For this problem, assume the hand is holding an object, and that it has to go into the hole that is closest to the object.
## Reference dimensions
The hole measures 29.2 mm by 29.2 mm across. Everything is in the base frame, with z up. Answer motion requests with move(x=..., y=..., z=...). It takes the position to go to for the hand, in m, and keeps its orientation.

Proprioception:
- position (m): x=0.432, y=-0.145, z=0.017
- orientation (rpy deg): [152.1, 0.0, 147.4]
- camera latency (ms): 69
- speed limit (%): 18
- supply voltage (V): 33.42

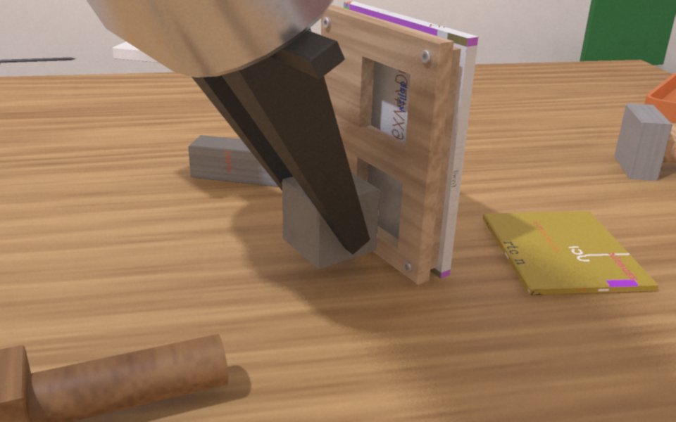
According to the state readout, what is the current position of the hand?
x=0.432, y=-0.145, z=0.017
